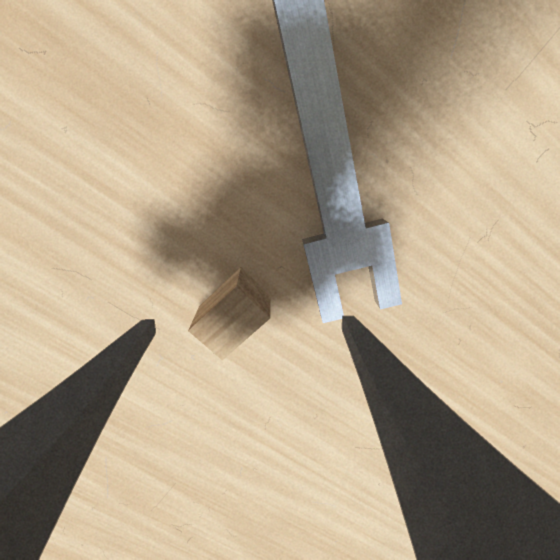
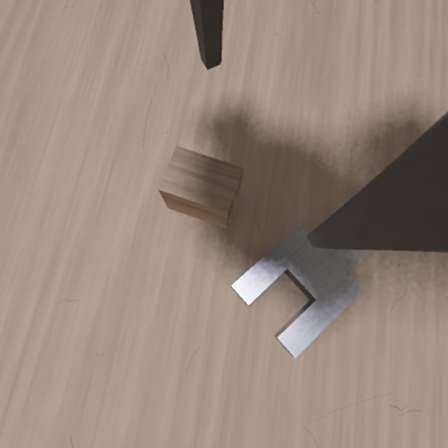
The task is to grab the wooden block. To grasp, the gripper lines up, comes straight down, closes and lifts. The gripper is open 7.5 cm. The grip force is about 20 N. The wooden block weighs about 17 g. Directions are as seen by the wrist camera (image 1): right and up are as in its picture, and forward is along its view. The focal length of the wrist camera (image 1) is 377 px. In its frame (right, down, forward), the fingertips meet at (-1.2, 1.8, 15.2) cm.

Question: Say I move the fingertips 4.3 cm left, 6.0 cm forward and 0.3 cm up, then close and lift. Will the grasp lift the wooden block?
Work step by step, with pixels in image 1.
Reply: Open fingertips: (114, 306) and (248, 304)
Their height above the table: 1.3 cm
Way in: a finger hits the wooden block at (246, 313).
Answer: No.
